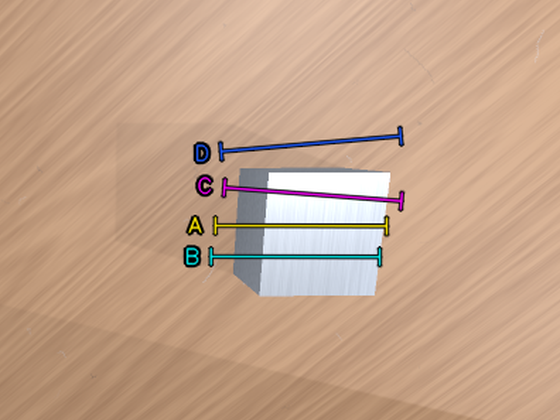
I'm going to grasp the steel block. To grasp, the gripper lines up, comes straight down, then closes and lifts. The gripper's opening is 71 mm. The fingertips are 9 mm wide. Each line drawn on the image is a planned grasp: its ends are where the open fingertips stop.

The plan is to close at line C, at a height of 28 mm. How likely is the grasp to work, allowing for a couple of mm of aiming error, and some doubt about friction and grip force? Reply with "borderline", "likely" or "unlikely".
likely
